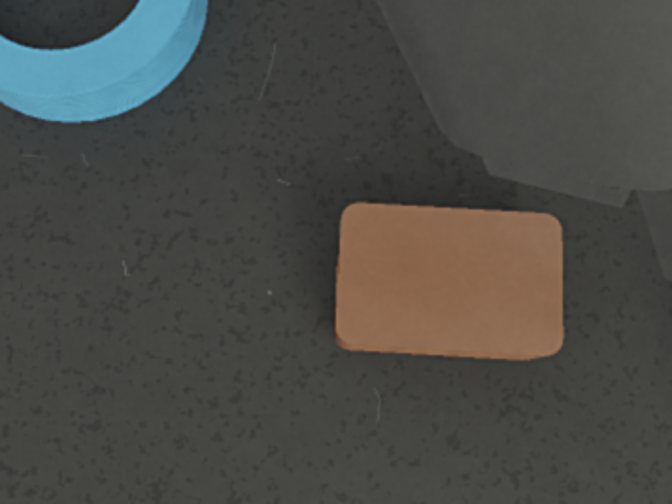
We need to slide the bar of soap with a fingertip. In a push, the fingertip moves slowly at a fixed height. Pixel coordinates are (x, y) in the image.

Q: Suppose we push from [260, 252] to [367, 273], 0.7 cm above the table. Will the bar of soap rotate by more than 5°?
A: No.
